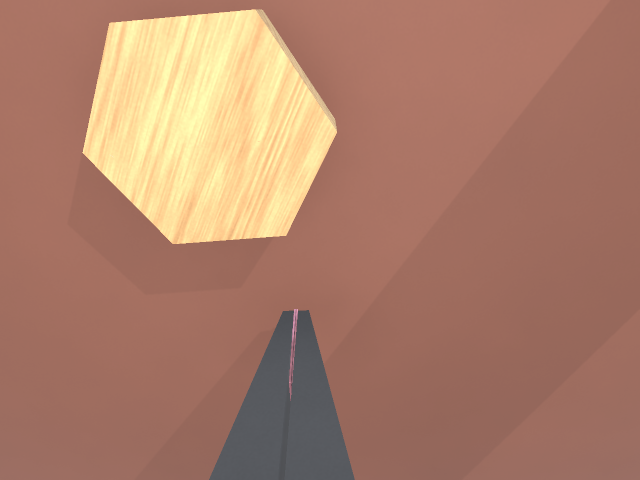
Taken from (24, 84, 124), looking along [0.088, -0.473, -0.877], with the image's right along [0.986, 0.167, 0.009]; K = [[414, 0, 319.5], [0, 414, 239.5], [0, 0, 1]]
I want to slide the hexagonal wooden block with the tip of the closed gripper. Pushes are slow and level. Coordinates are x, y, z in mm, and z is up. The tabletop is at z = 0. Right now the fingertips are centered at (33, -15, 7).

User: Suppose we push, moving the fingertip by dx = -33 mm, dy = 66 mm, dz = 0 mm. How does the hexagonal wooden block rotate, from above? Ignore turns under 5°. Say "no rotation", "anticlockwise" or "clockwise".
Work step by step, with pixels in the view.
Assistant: The push goes from (297, 325) to (212, 128).
In the view, it goes mostly up.
The center of mass is at (214, 135).
The push's line passes through the center of mass.
Pushing up, through the center of mass, slides it with almost no turn.
Answer: no rotation
